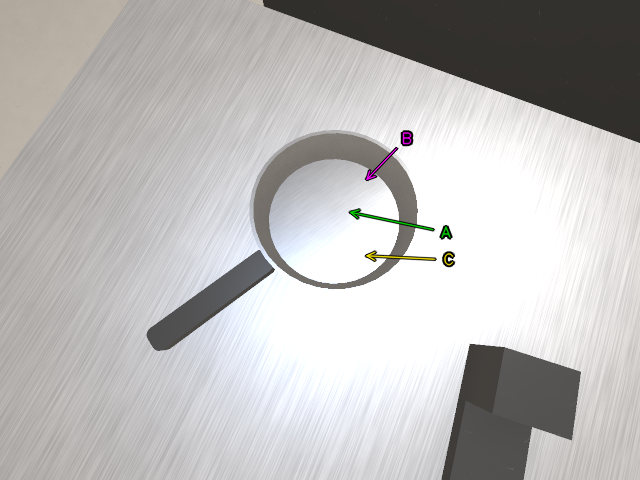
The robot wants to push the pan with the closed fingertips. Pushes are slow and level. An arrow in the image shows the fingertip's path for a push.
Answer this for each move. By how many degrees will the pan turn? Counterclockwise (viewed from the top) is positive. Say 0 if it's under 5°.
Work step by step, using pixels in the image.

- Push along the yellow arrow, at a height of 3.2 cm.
Center of mass: [327, 220]
Path: [434, 259] to [367, 255]
Looking along the push, its line passes 3.7 cm left of the center of mass.
Pushing on the left turns it clockwise.
Answer: -9
